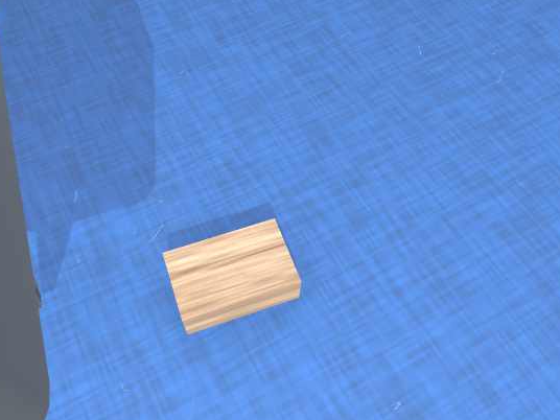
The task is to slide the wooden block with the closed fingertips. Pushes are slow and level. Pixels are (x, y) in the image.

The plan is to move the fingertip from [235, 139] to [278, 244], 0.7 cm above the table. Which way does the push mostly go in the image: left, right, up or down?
down

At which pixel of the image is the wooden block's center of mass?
[231, 275]

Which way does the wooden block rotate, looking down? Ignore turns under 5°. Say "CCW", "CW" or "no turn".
CW
